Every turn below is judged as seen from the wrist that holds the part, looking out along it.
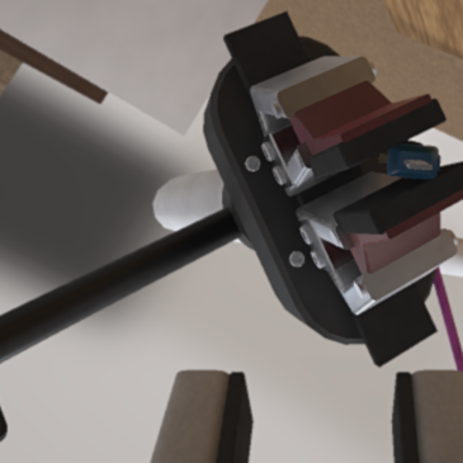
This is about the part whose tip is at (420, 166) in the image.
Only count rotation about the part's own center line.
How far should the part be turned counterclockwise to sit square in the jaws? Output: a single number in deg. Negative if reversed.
-30
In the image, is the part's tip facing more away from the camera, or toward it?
toward
